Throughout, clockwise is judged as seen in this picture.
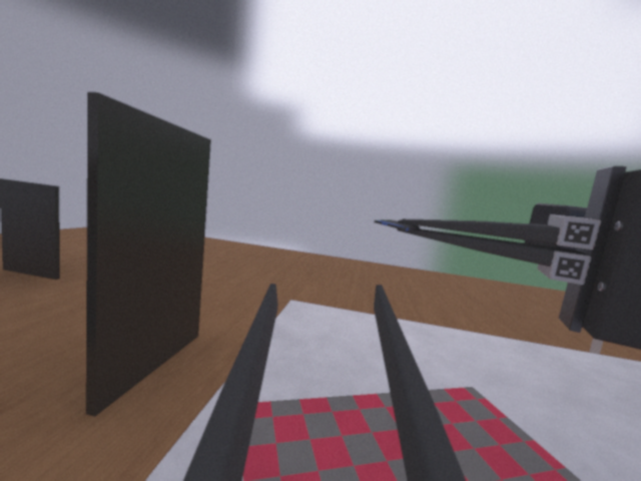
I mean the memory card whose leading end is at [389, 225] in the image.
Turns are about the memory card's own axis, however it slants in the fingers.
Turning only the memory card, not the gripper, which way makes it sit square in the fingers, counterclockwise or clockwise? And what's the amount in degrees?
counterclockwise, 5°

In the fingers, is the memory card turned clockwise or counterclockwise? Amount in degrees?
clockwise, 5°
